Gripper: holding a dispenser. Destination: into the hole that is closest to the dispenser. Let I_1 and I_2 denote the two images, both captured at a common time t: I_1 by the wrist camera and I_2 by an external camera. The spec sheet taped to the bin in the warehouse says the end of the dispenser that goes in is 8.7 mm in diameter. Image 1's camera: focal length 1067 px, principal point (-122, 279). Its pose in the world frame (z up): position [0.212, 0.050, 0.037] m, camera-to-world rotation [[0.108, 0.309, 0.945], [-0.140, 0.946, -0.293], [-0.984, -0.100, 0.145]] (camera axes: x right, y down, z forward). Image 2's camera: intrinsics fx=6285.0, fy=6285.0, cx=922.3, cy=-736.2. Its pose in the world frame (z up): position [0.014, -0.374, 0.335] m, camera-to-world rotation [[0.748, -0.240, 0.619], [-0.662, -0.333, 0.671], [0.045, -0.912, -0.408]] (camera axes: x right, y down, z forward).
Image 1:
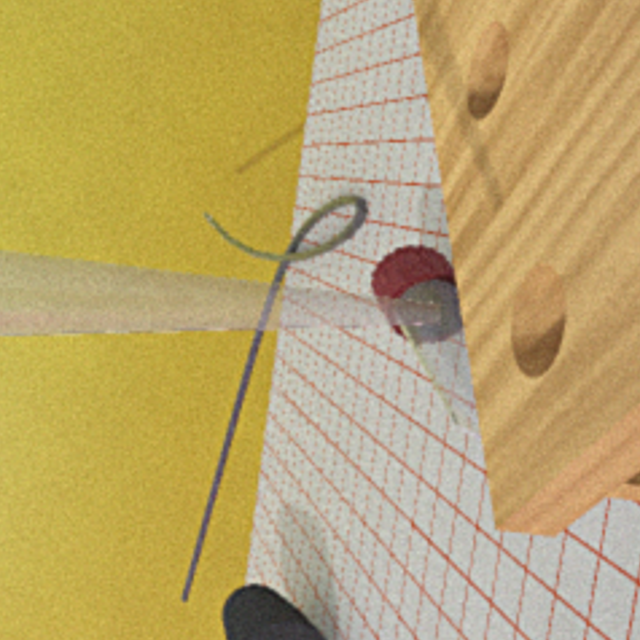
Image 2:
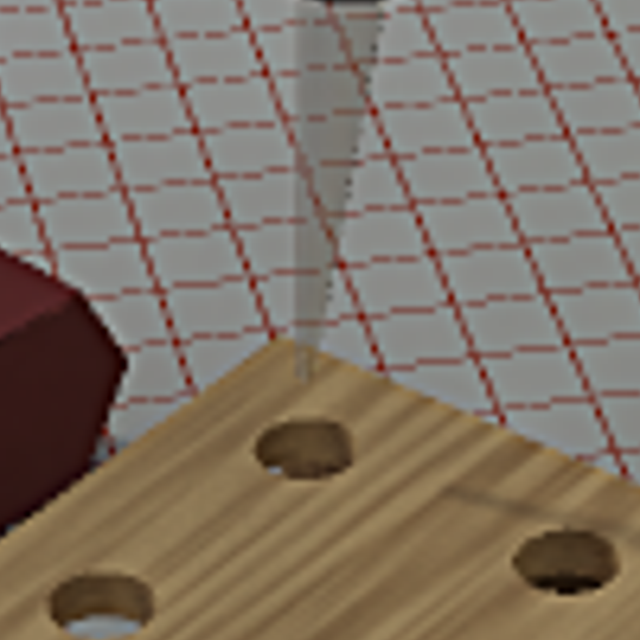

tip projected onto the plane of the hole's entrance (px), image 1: (537, 323)
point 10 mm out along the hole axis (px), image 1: (413, 308)
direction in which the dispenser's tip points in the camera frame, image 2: [-0.11, 0.94, 0.32]
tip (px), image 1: (438, 314)
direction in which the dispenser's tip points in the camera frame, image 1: [0.97, 0.04, -0.24]
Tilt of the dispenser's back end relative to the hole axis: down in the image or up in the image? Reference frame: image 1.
down
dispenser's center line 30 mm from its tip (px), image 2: (331, 83)
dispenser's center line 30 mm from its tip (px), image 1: (85, 297)
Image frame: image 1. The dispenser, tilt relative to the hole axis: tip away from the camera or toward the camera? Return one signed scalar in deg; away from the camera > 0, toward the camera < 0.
-6
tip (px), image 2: (304, 375)
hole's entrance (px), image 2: (306, 448)
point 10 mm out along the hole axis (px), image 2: (307, 358)
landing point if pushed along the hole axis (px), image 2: (304, 447)
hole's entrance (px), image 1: (537, 321)
